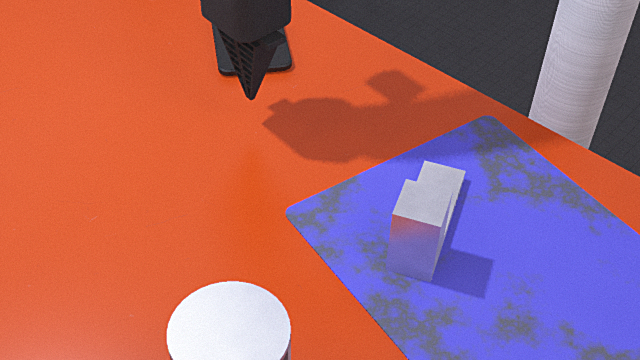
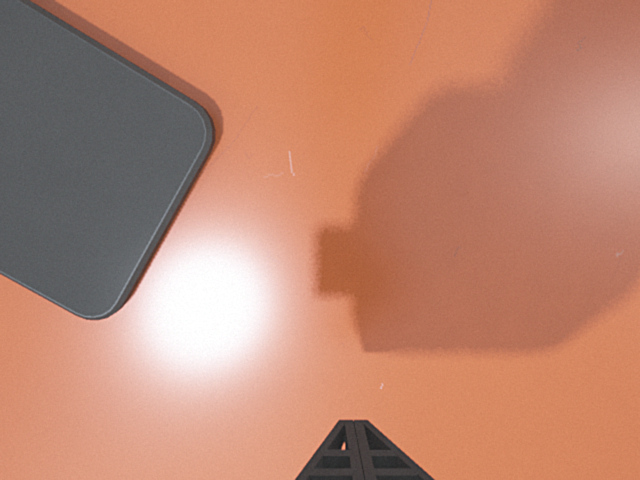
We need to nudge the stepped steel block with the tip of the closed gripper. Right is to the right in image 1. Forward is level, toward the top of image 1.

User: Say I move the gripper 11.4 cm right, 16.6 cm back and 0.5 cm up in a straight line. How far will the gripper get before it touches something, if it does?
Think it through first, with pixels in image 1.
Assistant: Path of the gripper's tip: [250, 97] to [380, 229]
Height above the table: 3.2 cm to 3.6 cm
After 19.4 cm, a finger hits the stepped steel block at [396, 203].
Answer: About 19.4 cm
